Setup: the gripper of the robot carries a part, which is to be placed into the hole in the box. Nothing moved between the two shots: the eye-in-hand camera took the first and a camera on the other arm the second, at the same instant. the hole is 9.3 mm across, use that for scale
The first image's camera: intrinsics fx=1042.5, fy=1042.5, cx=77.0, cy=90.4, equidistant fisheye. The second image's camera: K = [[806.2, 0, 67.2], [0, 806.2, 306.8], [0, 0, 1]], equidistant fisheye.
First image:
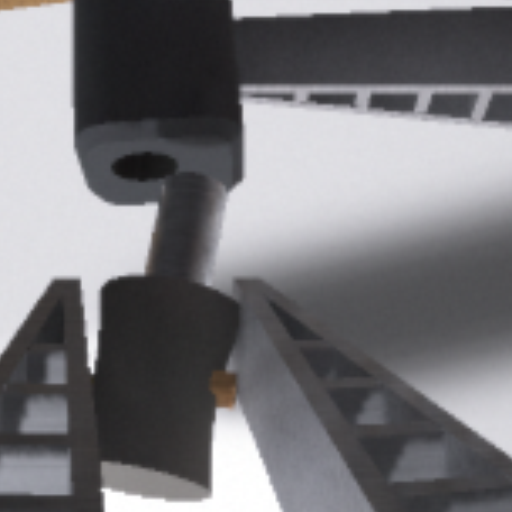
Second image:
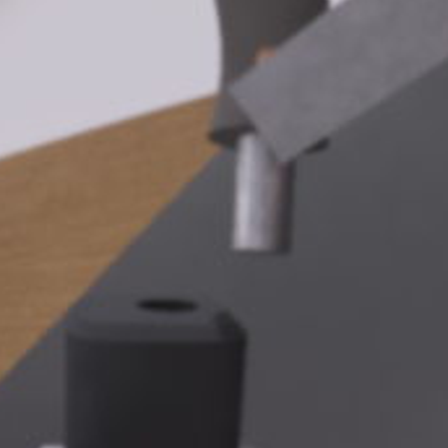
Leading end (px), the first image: (195, 187)
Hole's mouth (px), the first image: (144, 167)
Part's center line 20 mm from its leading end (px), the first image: (165, 338)
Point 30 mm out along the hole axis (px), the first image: (151, 380)
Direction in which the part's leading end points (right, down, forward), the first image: [0.22, -0.83, 0.52]
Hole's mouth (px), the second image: (167, 305)
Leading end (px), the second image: (261, 252)
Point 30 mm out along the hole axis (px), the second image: (173, 98)
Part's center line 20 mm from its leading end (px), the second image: (269, 112)
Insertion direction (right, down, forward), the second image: [-0.01, 0.98, 0.20]
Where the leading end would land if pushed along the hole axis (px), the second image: (258, 316)
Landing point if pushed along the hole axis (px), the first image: (191, 123)
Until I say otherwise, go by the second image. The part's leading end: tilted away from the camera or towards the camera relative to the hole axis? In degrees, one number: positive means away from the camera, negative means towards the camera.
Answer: -13
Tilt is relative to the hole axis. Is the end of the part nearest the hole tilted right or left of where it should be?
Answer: left
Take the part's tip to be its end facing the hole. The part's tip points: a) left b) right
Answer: a
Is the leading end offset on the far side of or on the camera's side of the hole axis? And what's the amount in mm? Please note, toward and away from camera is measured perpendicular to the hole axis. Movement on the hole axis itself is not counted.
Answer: 4.6 mm to the camera's side
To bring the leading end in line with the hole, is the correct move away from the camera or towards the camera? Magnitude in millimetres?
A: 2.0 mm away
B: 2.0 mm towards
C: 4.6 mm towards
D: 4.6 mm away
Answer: D
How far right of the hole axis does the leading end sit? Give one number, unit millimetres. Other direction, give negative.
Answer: 13.0
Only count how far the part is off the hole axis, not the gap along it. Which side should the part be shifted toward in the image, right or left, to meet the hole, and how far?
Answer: Left, 13.0 mm
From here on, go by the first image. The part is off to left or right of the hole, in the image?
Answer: Right
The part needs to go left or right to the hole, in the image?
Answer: Left
